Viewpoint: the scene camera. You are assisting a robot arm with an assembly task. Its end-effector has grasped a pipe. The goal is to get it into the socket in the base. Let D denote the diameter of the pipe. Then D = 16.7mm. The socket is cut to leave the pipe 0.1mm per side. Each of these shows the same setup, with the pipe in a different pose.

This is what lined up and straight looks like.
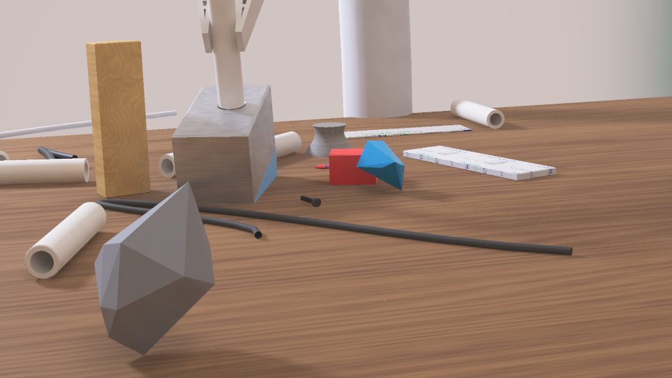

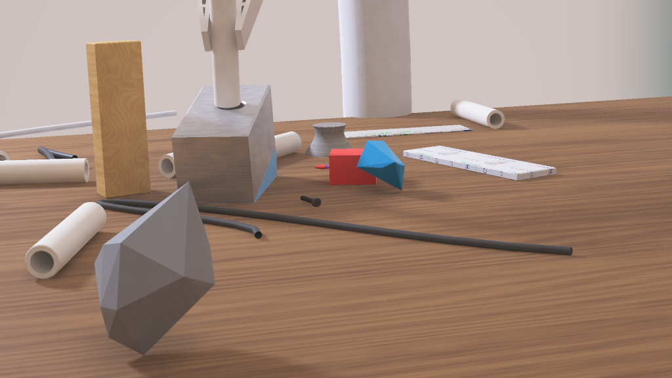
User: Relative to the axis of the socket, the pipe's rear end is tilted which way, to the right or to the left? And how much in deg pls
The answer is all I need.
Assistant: right, 3 degrees

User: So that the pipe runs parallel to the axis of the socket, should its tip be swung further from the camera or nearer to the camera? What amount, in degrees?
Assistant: further, 1 degree

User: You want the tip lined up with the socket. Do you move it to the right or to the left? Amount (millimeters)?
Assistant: right, 3 mm

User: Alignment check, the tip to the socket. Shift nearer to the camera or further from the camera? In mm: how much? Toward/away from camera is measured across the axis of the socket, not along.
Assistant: nearer, 1 mm

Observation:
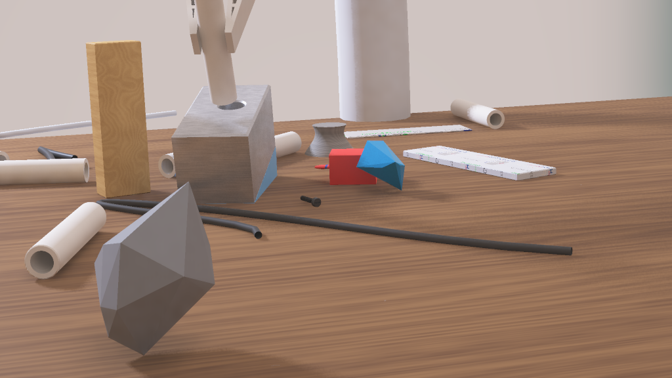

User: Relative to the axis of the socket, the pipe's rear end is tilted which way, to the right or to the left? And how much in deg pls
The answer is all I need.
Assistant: left, 3 degrees

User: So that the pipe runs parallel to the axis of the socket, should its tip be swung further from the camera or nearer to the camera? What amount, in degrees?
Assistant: nearer, 13 degrees

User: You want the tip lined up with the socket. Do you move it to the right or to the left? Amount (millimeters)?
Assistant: right, 4 mm

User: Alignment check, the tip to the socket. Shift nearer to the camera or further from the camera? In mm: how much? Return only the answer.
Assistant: further, 15 mm

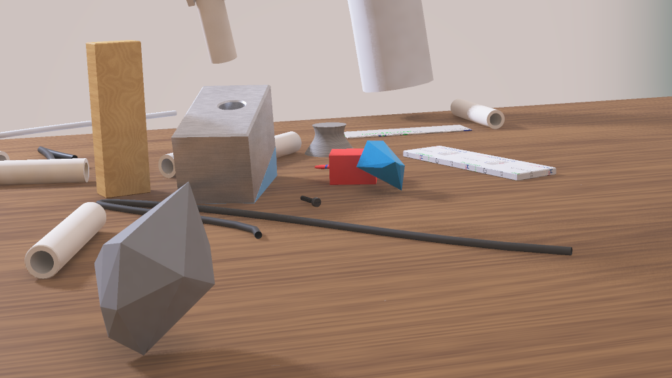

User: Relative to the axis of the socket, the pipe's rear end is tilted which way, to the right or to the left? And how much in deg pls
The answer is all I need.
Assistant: left, 8 degrees

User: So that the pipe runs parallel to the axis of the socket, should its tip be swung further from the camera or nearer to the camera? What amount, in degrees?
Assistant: further, 2 degrees

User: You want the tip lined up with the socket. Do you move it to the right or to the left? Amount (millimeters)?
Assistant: right, 2 mm

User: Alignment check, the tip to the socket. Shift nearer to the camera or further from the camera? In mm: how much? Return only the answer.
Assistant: further, 20 mm

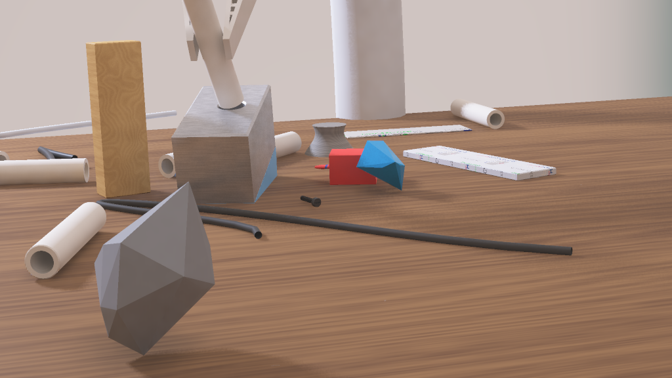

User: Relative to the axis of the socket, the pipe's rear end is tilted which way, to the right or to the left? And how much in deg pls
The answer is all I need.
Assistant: left, 11 degrees

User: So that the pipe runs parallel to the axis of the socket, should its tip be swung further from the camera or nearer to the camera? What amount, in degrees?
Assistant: nearer, 12 degrees

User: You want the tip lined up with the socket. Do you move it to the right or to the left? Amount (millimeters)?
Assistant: 0 mm

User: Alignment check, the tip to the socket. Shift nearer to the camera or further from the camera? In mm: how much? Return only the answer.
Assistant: 0 mm

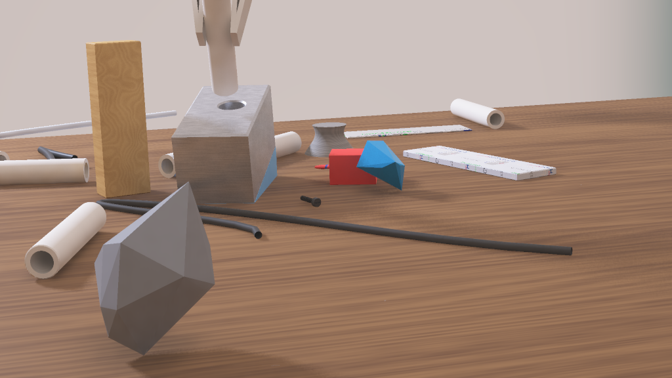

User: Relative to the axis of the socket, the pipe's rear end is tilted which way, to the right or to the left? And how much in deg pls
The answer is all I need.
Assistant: 0 degrees

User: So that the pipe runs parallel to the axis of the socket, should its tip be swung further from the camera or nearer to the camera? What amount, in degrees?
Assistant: nearer, 20 degrees

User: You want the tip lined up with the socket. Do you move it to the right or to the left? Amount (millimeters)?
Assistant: right, 3 mm

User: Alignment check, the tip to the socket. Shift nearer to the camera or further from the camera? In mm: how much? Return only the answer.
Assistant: further, 3 mm

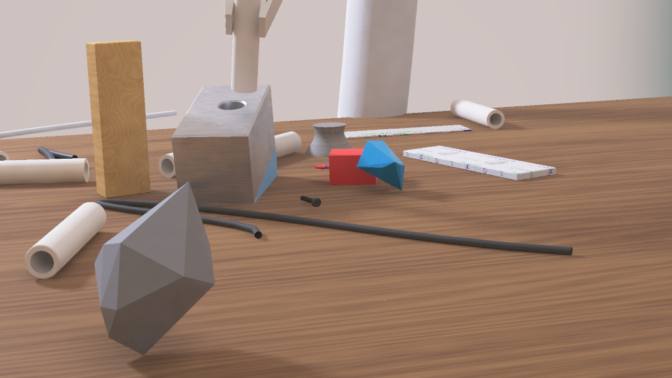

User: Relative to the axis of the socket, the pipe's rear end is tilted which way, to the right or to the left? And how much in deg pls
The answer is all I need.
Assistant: right, 7 degrees

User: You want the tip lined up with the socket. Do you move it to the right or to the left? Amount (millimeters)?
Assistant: left, 9 mm

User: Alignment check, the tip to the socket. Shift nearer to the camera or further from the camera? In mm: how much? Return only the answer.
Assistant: nearer, 2 mm
